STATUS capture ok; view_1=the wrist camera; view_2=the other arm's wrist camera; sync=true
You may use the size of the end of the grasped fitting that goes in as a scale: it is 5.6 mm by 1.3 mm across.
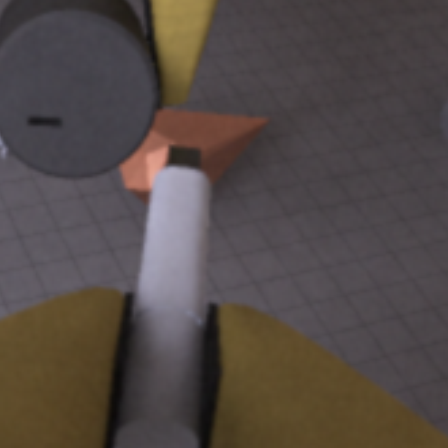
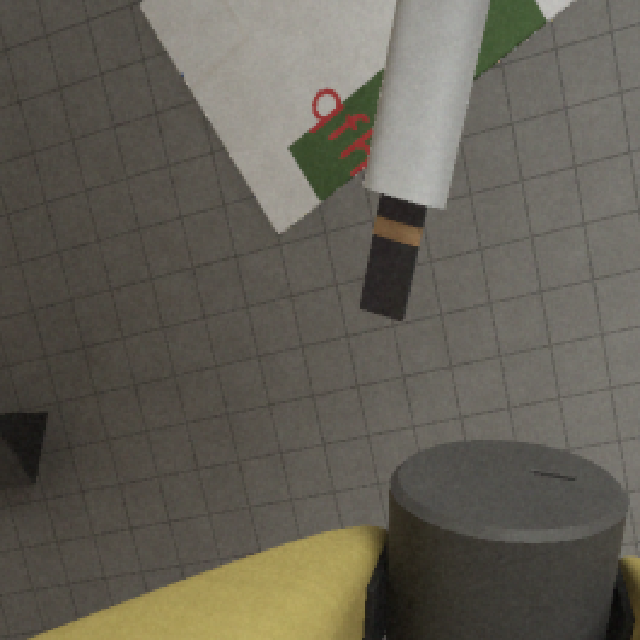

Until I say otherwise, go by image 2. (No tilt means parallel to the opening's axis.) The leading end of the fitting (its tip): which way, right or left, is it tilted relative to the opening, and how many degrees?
Left, 10°
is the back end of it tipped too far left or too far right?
right
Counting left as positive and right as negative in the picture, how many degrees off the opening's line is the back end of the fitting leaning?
-10°
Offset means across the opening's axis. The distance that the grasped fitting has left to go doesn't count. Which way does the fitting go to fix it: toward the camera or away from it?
Toward the camera, 1.9 mm.
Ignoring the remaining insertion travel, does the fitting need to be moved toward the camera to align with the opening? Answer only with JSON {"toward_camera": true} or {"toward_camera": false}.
{"toward_camera": true}
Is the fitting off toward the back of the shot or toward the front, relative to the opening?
Toward the back
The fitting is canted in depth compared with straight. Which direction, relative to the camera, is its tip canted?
Toward the camera
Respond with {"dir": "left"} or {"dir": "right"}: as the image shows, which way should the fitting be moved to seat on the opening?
{"dir": "right"}
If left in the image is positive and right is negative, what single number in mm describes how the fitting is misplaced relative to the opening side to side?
+23.5 mm
